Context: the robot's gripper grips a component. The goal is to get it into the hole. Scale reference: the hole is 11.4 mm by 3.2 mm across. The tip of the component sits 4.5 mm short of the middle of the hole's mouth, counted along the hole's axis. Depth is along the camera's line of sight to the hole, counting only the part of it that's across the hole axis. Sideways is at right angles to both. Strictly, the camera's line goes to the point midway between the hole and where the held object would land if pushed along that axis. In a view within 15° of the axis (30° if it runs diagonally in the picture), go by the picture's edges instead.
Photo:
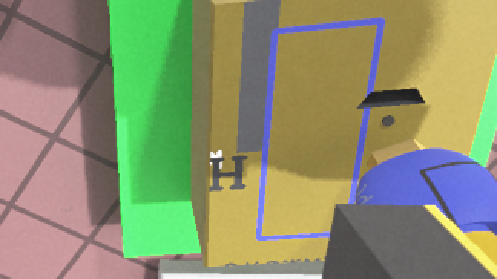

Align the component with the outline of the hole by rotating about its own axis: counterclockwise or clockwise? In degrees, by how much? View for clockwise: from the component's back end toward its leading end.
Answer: Clockwise, 18 deg
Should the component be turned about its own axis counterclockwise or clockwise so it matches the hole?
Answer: Clockwise
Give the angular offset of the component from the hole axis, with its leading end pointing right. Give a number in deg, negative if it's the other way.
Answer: -1
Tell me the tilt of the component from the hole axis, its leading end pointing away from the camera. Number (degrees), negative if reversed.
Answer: -3
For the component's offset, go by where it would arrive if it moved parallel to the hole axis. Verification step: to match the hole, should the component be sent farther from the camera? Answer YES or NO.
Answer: NO
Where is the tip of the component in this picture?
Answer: [392, 149]
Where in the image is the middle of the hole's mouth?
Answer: [392, 98]
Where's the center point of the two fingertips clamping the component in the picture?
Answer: [464, 252]
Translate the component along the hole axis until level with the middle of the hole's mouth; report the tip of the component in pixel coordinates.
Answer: [384, 135]
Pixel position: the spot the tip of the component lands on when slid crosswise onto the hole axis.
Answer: [401, 111]
